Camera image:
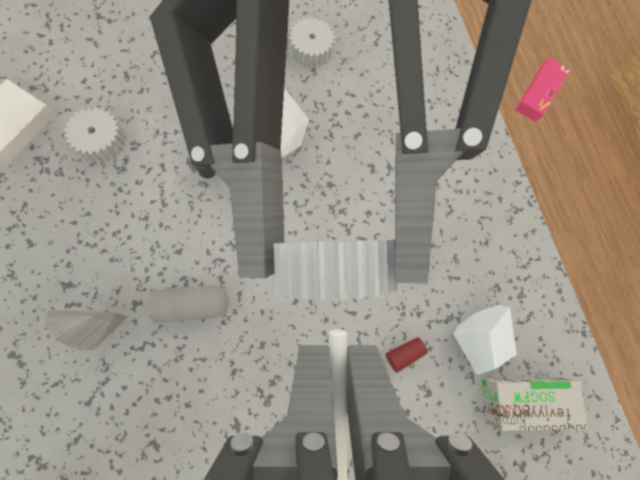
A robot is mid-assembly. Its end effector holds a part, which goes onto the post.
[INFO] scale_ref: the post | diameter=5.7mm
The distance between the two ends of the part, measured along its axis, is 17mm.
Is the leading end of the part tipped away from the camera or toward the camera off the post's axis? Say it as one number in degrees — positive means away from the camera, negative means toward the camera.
-1
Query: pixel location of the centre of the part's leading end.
x=335, y=290
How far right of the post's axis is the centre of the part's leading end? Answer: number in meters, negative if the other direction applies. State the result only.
-0.001
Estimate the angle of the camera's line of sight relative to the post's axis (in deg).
75
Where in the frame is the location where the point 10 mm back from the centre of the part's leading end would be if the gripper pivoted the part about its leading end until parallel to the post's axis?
x=335, y=261
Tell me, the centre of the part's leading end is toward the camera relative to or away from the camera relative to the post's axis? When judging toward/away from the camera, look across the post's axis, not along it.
away
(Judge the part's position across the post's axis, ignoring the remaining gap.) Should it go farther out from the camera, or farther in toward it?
Farther in toward the camera, 11 mm.
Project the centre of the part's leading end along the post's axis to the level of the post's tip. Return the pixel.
x=335, y=323
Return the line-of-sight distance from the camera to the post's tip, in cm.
11.9 cm
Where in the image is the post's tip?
x=338, y=331
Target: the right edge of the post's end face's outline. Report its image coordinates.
x=345, y=331
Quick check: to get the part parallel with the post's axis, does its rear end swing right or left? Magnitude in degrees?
2° right
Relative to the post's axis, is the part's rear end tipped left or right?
left
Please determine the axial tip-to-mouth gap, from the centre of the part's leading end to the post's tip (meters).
0.011
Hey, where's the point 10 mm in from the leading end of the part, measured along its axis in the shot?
x=334, y=261
